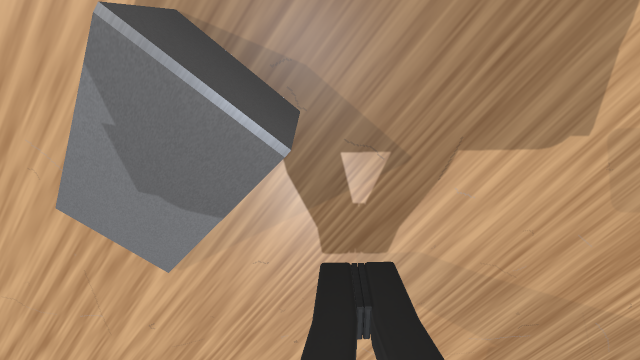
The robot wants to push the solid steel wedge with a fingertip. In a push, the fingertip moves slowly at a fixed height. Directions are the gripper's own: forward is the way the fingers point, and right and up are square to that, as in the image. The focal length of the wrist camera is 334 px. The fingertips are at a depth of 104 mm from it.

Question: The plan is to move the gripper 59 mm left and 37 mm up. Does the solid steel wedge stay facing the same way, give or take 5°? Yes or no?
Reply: No
